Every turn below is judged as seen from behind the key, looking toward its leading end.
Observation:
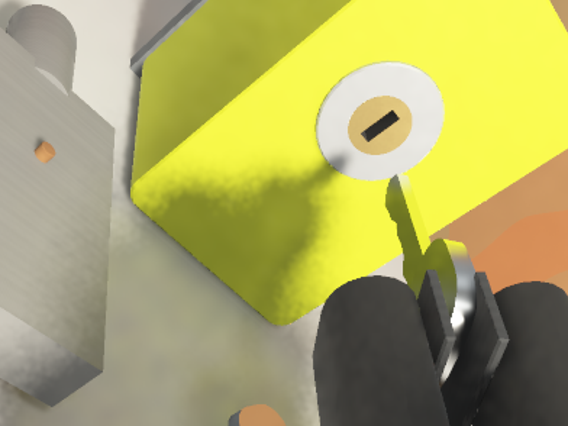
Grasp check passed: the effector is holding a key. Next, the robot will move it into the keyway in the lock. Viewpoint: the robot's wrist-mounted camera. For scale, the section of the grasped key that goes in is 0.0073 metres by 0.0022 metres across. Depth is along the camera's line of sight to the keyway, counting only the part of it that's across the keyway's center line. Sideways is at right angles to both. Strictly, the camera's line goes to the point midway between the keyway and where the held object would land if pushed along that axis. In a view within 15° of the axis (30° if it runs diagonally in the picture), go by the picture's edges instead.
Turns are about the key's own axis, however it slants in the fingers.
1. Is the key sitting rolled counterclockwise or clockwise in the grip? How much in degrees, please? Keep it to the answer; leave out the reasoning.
clockwise, 9 degrees

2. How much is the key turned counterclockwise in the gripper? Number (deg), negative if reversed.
-9
